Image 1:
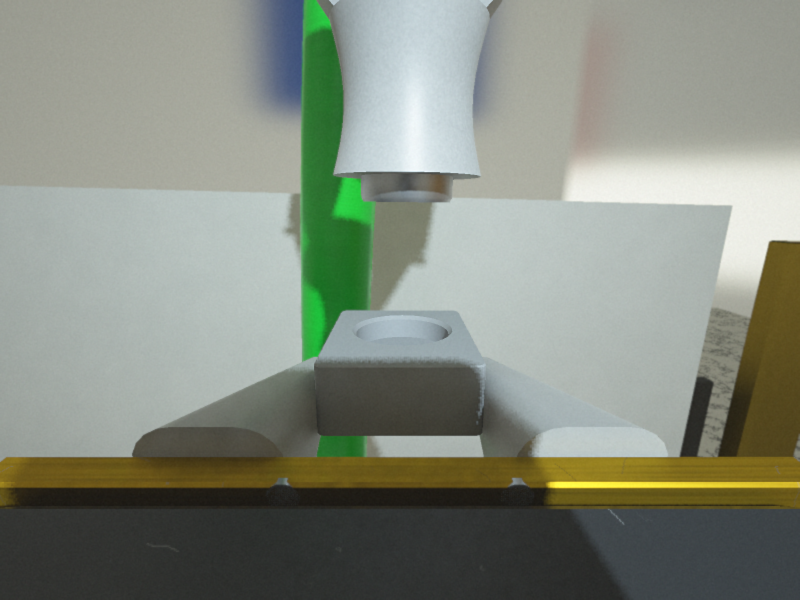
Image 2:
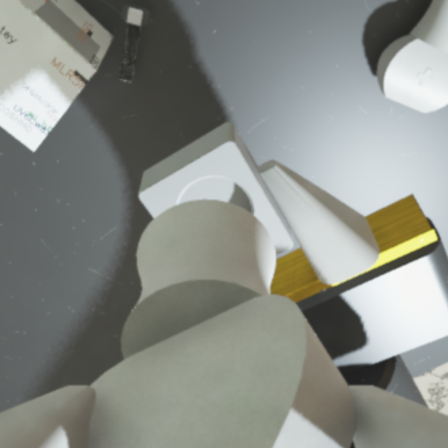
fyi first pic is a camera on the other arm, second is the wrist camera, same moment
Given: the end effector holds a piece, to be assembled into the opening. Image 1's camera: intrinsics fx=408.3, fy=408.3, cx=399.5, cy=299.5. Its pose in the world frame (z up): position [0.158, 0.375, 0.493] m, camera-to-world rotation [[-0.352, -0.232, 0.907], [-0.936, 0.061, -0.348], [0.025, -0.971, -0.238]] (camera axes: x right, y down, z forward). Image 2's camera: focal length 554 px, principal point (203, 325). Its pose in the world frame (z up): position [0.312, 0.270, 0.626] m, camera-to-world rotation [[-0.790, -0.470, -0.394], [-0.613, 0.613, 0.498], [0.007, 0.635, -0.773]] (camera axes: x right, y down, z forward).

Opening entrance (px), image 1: (402, 328)
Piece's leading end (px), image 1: (406, 202)
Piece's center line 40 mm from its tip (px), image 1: (409, 30)
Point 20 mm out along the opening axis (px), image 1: (402, 253)
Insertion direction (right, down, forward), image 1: [0.00, 0.97, 0.23]
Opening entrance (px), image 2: (214, 212)
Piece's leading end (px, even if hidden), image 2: (206, 250)
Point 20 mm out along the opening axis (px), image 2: (214, 244)
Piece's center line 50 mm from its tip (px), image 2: (205, 376)
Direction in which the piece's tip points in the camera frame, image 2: [0.01, -0.64, 0.77]
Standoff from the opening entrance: 32.7 mm
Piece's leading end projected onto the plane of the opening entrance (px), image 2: (207, 196)
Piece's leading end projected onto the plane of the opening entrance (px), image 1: (406, 321)

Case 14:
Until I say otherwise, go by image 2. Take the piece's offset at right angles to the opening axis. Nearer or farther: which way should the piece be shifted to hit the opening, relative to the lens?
Farther

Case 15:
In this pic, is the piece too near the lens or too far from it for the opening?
Too near

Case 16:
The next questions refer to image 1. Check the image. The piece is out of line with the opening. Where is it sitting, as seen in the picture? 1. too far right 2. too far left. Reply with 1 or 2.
1

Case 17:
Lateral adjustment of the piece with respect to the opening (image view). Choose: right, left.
Left

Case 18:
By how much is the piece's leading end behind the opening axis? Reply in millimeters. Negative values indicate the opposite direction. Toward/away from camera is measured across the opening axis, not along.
6.4

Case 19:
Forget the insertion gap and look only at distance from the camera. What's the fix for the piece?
Move it toward the camera.
